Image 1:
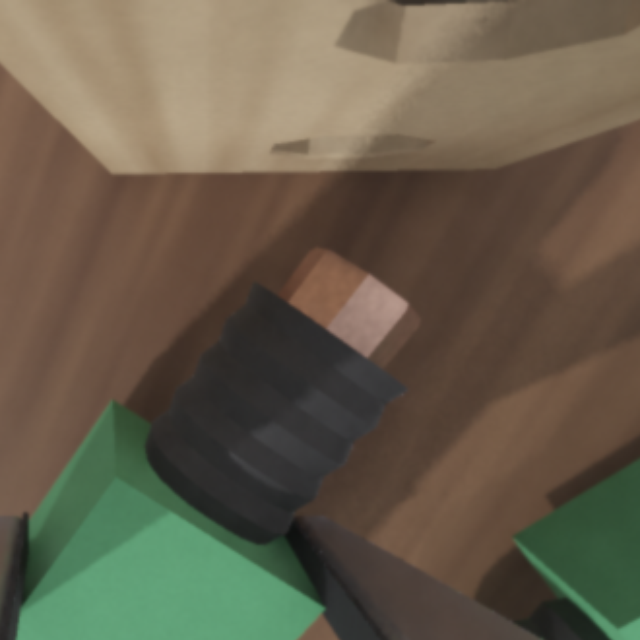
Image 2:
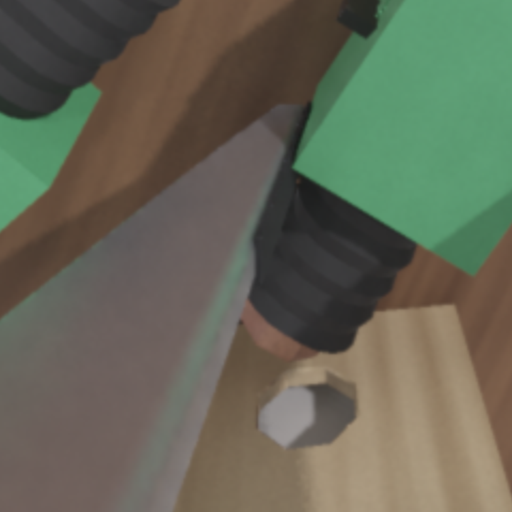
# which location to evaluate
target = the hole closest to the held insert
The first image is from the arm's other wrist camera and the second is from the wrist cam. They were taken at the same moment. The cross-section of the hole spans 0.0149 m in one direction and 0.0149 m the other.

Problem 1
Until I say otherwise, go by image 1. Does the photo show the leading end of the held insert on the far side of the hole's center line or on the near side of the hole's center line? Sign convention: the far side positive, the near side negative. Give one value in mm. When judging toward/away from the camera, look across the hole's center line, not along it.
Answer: 2.4

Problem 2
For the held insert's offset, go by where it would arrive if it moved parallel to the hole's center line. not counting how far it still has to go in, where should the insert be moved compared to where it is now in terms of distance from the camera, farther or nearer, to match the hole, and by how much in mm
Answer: nearer, 2.4 mm

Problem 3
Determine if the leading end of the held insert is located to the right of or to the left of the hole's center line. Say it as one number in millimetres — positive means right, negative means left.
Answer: 3.7

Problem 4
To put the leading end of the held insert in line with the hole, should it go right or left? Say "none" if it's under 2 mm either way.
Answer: left

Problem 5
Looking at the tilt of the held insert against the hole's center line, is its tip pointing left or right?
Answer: right

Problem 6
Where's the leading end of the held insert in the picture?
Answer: (368, 282)

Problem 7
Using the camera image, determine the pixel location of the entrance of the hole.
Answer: (348, 147)

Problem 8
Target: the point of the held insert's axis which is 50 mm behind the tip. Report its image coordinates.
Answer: (115, 604)

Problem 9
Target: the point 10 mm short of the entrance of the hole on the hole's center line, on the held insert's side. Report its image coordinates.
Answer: (336, 249)

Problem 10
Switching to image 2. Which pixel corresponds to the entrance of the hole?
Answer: (307, 404)

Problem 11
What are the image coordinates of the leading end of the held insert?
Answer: (278, 325)

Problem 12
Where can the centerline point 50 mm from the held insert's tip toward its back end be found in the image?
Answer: (462, 59)

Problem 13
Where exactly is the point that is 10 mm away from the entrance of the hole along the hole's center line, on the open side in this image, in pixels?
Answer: (306, 349)

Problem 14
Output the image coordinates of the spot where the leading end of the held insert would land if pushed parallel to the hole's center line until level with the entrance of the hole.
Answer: (280, 399)

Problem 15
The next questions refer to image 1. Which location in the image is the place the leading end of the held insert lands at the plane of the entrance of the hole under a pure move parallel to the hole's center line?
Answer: (385, 149)
